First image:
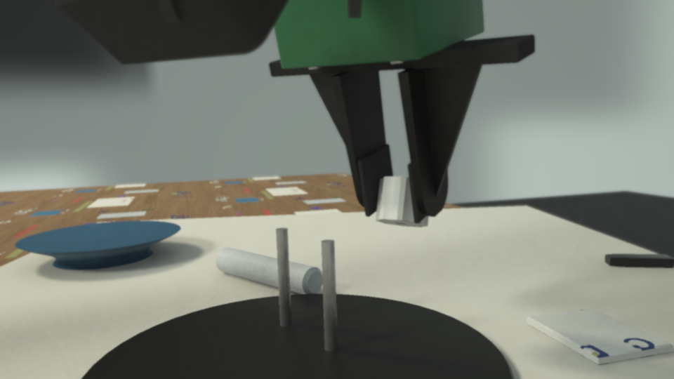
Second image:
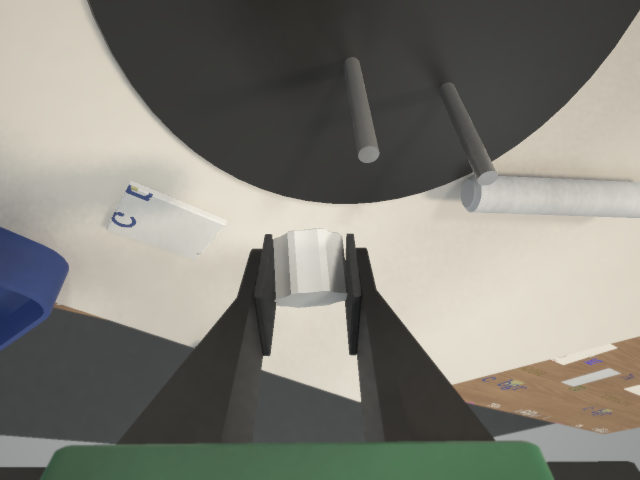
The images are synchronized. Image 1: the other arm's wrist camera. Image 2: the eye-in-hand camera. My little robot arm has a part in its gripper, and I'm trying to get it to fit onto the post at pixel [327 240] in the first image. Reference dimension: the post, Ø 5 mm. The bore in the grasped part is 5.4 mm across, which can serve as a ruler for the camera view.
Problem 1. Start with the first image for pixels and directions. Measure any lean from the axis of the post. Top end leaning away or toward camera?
away
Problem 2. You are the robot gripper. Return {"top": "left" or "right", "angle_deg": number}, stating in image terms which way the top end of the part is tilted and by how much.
{"top": "right", "angle_deg": 7.8}
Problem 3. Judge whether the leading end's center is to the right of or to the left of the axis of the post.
Right
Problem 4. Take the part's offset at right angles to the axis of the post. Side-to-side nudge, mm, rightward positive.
-29 mm
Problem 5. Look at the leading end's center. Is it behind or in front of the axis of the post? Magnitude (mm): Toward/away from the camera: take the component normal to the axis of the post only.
Behind, 15 mm
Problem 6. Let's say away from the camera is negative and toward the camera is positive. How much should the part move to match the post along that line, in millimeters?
+15 mm
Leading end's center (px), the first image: (401, 223)
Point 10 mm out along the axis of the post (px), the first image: (327, 214)
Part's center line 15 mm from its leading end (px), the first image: (405, 187)
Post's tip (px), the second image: (368, 154)
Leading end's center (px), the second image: (307, 241)
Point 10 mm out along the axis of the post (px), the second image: (374, 183)
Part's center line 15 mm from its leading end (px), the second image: (311, 292)
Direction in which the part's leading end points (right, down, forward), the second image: [-0.08, -0.93, 0.35]
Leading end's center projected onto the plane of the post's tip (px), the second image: (307, 232)
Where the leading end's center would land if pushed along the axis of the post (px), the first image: (401, 231)
